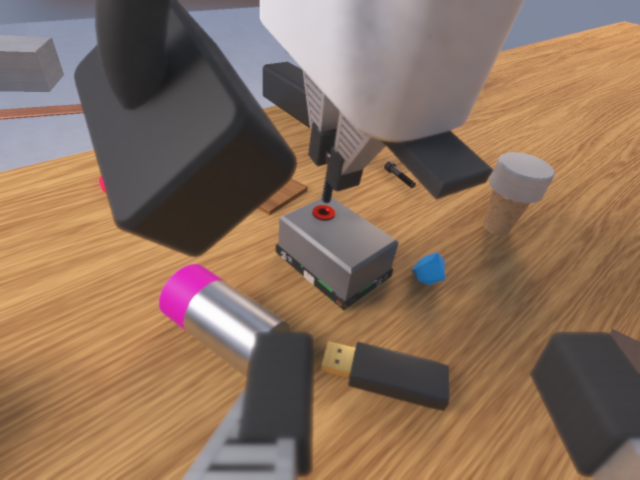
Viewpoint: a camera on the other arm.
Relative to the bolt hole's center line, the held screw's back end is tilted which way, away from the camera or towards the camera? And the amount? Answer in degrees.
towards, 10°

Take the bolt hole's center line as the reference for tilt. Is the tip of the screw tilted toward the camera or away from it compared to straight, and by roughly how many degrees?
Away from the camera, 10°

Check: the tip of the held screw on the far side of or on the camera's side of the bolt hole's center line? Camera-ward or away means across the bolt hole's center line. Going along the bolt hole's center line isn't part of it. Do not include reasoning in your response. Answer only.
camera's side
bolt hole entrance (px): (323,211)
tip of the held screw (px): (326,200)
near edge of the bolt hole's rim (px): (323,214)
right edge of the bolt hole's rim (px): (329,212)
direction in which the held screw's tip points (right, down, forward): [-0.12, 0.63, 0.77]
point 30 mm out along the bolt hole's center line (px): (330,160)
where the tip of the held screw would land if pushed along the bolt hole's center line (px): (324,214)
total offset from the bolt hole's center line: 2.3 mm
